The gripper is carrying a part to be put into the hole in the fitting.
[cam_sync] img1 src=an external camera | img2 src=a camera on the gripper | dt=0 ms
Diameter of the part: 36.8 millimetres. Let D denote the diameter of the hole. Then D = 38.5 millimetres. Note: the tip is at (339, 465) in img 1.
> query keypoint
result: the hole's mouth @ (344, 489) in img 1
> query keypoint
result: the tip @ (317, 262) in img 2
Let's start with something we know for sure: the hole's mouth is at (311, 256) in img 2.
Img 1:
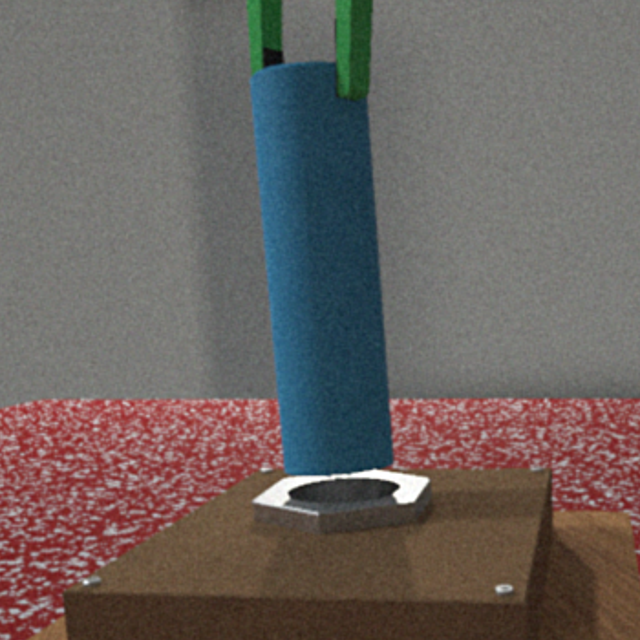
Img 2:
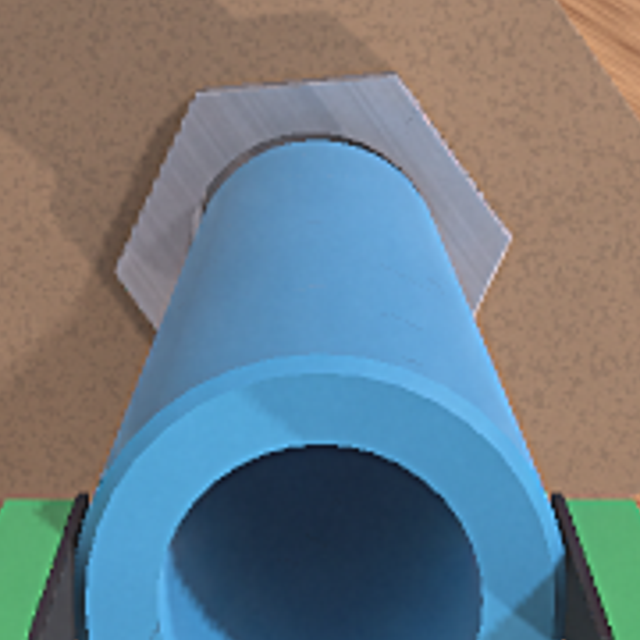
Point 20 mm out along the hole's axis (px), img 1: (341, 430)
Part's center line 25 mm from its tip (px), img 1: (333, 391)
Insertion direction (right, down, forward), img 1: [0.04, 0.99, 0.15]
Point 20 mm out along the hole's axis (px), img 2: (306, 284)
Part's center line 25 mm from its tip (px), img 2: (317, 299)
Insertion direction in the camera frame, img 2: [0.03, -0.11, 0.99]
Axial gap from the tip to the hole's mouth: 8 mm
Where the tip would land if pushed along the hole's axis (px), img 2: (318, 252)
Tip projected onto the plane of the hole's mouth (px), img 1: (340, 489)
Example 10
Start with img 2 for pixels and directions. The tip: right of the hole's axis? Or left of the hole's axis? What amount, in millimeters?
1 mm right
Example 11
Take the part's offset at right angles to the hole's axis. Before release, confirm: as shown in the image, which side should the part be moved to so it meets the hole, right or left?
Left
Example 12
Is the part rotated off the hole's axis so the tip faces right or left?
Left
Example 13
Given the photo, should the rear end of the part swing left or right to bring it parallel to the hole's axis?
Left
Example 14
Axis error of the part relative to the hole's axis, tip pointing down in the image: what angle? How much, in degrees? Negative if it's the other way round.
0
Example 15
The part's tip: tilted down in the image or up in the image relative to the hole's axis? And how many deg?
0°
